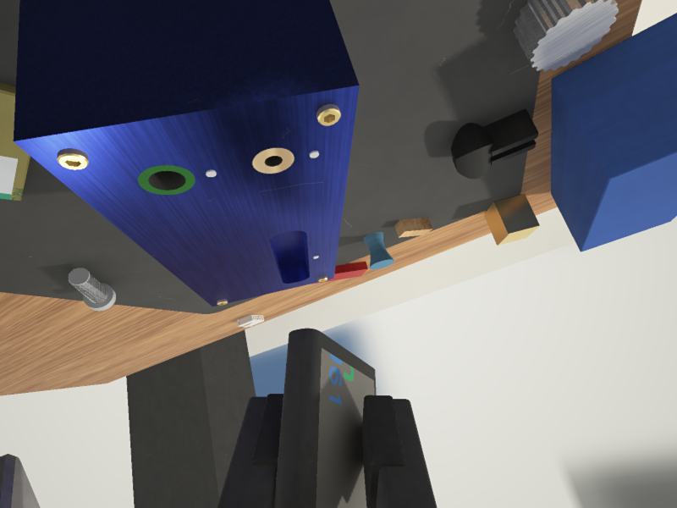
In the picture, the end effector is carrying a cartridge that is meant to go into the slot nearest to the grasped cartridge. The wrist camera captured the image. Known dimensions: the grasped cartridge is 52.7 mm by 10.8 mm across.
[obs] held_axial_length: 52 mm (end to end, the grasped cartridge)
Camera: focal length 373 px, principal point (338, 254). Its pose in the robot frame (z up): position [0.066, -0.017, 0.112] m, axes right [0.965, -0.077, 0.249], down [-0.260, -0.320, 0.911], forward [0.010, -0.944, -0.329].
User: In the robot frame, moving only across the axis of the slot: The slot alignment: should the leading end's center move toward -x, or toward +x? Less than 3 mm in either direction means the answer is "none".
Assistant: -x

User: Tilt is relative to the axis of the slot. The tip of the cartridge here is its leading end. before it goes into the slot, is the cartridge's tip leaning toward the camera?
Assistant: no

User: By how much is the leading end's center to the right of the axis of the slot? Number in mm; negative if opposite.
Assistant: 7.9

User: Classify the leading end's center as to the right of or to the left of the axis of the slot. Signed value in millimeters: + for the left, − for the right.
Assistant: -7.9

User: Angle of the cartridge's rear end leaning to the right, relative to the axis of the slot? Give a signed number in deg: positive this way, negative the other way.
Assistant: -15

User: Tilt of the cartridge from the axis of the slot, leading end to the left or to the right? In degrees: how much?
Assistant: Right, 15 degrees

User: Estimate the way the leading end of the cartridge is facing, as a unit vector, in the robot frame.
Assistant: [0.23, -0.25, -0.94]

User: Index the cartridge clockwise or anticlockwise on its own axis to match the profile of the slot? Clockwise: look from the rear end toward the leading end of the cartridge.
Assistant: Clockwise

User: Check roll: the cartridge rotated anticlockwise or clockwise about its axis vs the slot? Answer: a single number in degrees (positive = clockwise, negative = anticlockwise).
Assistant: -28

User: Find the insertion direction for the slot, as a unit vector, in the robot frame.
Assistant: [0.00, 0.00, -1.00]

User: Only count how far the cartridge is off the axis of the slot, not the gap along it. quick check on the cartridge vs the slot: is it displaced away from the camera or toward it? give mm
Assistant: away from the camera, 7.6 mm

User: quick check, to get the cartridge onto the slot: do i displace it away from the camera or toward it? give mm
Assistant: toward the camera, 7.6 mm

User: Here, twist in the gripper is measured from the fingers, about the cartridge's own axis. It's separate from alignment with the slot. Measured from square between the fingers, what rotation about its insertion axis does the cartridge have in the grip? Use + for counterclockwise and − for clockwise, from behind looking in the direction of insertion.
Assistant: 28°

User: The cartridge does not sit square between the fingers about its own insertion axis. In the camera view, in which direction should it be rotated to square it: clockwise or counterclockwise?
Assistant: Clockwise

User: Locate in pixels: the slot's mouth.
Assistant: (292, 261)

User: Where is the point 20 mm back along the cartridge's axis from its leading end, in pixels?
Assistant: (336, 413)

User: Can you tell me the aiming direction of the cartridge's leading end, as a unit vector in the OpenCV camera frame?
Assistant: [0.01, -0.84, 0.55]

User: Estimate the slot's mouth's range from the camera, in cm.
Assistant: 13.9 cm

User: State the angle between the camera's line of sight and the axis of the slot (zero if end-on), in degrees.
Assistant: 70 degrees

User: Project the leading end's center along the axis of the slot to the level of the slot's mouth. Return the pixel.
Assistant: (314, 263)

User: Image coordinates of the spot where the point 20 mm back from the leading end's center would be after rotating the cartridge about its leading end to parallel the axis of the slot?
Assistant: (351, 412)
